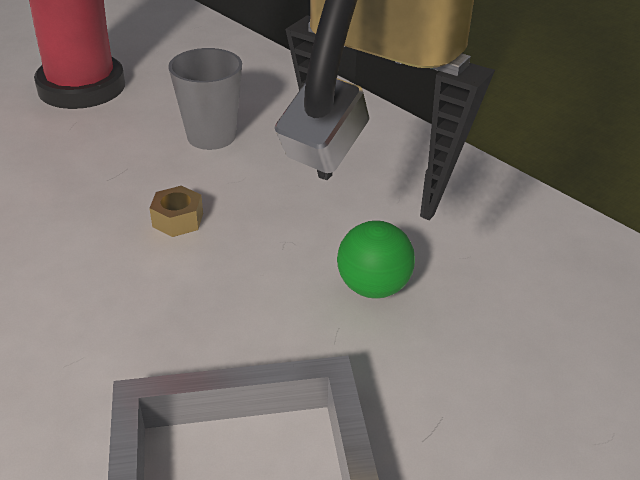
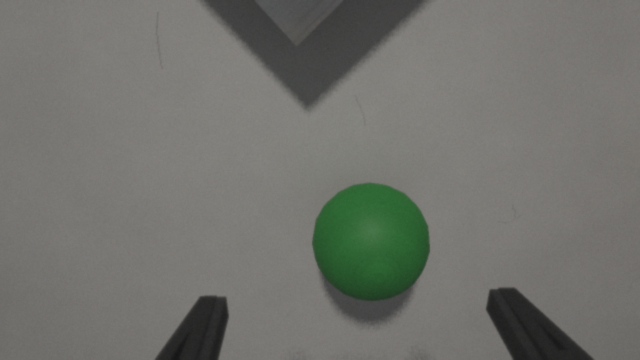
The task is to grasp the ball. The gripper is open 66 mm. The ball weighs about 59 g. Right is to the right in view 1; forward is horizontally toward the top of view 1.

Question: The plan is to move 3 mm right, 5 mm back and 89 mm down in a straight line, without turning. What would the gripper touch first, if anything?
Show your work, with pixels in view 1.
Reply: Path of the gripper's tip: (374, 195) to (371, 303)
Height above the table: 120 mm to 31 mm
Nothing is in the way.
Answer: Nothing
